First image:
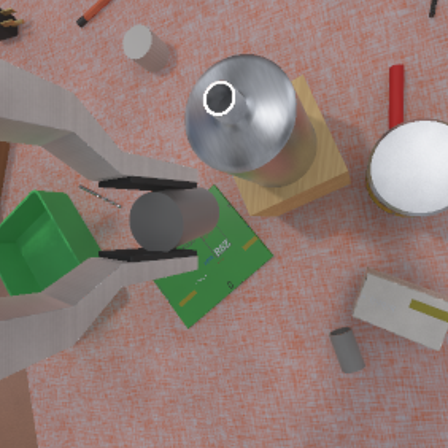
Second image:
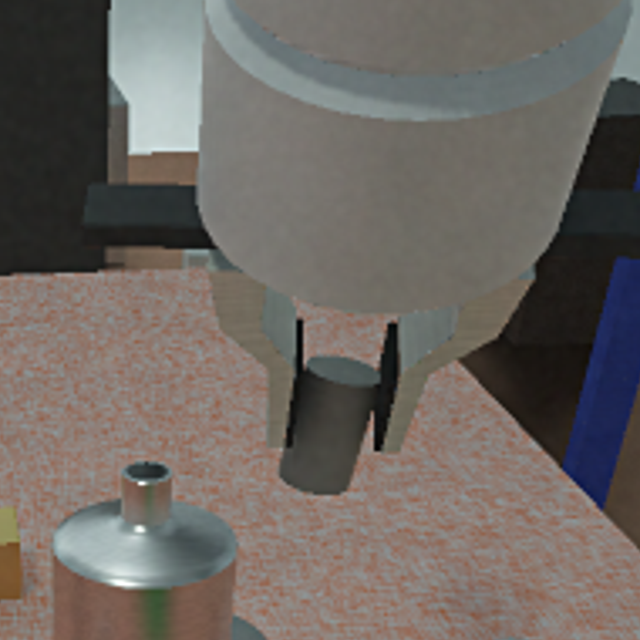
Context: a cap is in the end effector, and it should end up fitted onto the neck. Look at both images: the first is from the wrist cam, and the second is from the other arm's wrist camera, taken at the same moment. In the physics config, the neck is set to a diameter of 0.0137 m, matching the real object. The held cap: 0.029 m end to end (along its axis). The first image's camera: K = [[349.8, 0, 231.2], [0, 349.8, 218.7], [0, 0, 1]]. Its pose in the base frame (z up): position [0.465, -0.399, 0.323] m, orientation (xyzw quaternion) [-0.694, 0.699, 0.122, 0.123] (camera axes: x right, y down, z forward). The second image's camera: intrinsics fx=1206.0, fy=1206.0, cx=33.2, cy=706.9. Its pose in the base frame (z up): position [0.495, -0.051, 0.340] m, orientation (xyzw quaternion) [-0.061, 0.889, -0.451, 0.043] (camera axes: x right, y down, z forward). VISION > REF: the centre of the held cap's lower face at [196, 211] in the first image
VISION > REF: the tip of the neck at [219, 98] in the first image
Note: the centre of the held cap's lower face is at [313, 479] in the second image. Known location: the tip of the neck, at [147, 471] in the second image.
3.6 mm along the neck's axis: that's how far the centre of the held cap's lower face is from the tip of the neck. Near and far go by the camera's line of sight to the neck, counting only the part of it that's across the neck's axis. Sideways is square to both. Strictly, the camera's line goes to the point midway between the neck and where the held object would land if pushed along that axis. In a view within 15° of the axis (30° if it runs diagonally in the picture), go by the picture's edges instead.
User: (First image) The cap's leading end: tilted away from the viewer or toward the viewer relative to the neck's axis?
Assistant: Away
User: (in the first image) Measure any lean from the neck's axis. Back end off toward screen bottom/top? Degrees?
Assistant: Toward screen bottom, 7°
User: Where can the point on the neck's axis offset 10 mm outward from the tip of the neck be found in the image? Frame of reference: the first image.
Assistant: [208, 89]
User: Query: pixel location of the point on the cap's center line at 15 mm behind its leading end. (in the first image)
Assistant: [177, 216]
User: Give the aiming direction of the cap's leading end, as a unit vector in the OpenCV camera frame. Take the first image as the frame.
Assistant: [0.33, -0.14, 0.93]
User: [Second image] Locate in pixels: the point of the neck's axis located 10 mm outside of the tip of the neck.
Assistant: [148, 436]
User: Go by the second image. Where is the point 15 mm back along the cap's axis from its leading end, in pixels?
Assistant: [328, 424]
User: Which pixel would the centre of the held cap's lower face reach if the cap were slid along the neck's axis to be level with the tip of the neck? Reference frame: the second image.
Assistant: [311, 491]
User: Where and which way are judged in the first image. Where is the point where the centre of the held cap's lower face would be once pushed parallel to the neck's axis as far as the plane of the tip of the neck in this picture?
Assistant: [200, 211]
